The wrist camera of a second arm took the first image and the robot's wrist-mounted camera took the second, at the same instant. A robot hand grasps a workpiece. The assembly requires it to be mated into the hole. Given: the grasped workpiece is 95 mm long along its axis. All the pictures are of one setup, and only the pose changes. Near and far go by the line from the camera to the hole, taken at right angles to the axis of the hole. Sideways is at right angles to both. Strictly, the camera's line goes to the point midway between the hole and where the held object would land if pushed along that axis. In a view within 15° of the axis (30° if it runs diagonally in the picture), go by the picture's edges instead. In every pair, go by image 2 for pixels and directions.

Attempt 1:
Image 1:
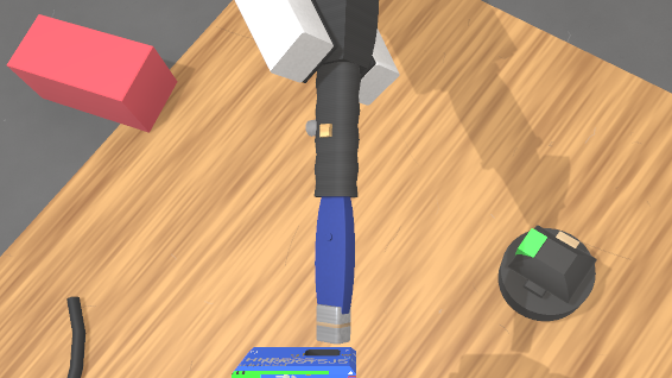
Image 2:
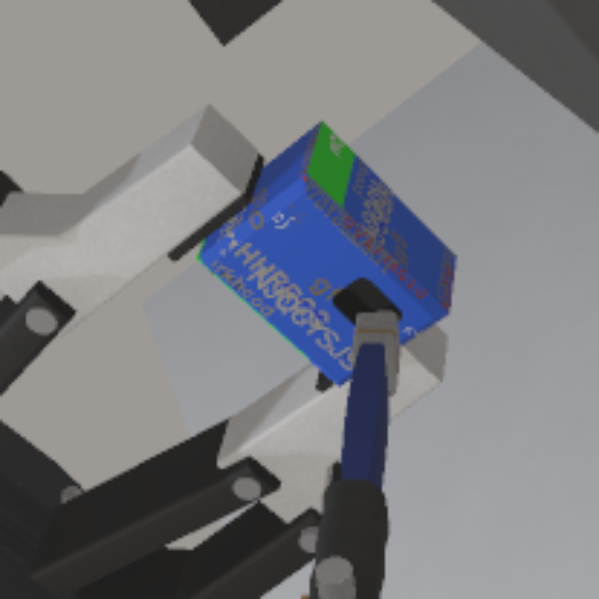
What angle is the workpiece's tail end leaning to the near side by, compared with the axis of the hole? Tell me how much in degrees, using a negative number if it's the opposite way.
0
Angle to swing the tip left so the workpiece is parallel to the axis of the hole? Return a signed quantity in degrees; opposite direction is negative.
-2
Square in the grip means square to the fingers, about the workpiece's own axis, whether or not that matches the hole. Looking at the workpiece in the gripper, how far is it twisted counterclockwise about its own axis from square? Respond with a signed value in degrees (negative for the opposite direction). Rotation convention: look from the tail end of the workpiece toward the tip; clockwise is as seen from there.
2
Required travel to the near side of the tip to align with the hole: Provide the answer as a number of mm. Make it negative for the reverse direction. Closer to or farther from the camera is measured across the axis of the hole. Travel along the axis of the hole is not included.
1.6
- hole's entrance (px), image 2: [367, 308]
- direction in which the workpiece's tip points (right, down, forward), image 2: [0.04, -0.65, 0.76]

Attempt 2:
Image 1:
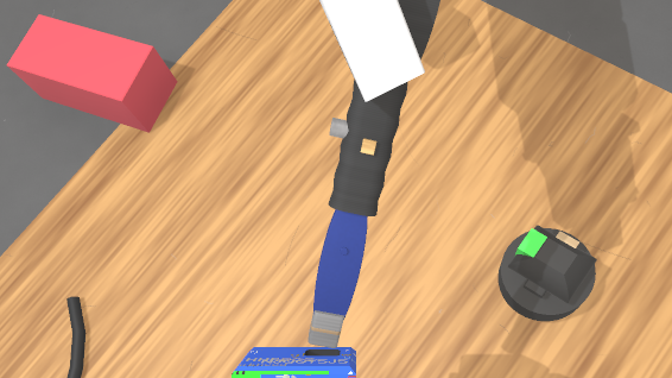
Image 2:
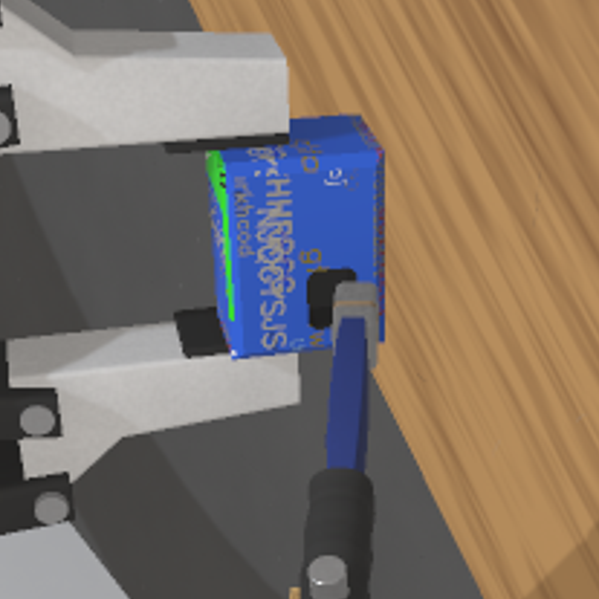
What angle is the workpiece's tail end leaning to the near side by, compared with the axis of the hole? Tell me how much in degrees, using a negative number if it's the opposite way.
-6
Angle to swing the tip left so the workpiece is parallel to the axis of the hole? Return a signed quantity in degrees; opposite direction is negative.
19
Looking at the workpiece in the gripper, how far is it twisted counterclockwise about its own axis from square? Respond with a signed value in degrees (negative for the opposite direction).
0
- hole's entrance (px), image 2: [332, 299]
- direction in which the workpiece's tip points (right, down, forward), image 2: [0.00, -0.71, 0.71]
